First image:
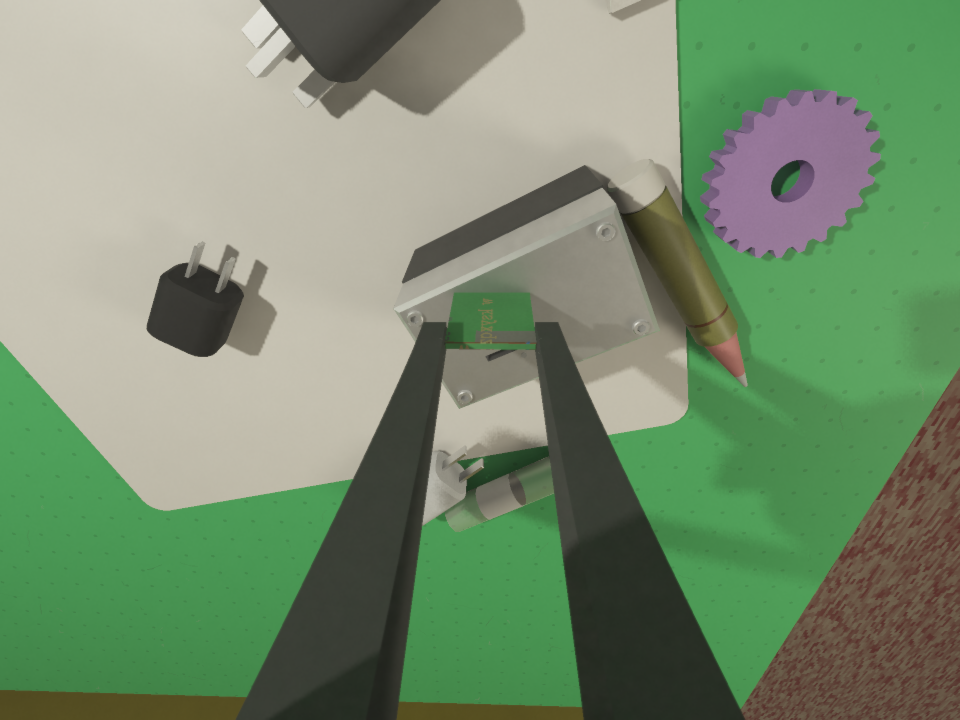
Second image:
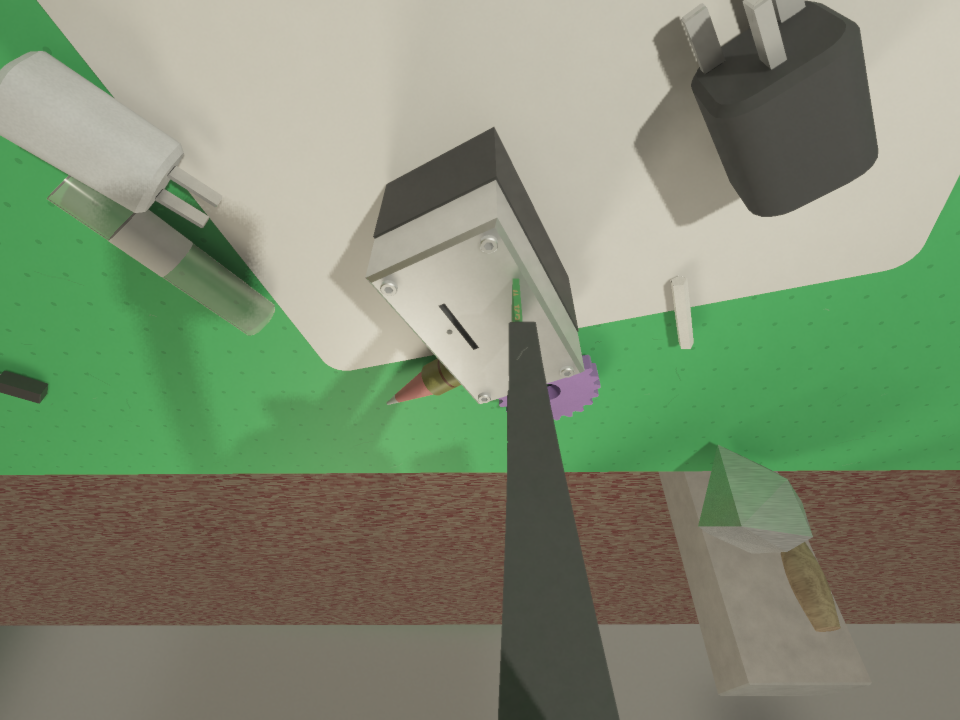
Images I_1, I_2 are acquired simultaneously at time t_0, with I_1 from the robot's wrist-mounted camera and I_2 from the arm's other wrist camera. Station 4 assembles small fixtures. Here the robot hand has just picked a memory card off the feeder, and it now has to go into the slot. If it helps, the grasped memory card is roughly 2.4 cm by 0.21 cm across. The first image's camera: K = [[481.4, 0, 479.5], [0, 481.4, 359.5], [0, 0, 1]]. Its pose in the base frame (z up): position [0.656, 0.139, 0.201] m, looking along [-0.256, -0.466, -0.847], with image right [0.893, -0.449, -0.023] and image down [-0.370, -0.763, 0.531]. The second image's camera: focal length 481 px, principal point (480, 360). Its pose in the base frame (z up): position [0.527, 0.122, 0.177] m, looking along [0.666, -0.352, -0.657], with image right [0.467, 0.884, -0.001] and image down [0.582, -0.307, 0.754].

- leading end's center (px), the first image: (491, 295)
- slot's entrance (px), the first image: (519, 345)
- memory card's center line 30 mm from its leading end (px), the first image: (490, 342)
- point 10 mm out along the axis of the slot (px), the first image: (520, 361)
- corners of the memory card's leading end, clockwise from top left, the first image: (453, 292), (529, 292), (529, 298), (454, 298)
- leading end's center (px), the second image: (514, 307)
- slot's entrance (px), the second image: (459, 327)
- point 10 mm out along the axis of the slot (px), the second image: (458, 349)
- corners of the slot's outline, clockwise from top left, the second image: (438, 305), (444, 303), (479, 347), (473, 350)
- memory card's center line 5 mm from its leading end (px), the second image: (515, 317)
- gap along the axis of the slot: 0.3 mm
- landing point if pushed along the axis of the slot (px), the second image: (514, 306)
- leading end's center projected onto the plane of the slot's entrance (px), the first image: (491, 294)

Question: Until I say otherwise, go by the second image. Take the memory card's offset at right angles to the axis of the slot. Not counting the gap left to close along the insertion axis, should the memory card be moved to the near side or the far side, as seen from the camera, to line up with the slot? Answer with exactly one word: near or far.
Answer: far

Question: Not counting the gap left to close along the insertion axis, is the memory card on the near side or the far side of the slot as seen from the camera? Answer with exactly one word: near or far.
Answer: near

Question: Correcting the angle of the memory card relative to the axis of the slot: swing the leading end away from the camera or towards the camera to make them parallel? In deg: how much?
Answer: towards, 1°

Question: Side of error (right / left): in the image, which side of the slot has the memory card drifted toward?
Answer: Right

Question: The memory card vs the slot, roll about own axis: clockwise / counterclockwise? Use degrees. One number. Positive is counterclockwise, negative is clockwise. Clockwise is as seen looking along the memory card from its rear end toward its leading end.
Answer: -26

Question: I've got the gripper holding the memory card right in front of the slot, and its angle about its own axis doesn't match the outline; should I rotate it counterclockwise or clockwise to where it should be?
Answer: Rotate it 26° counterclockwise.

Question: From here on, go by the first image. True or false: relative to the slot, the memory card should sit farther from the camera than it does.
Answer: True

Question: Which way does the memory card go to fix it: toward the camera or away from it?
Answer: Away from the camera, 19.2 mm.
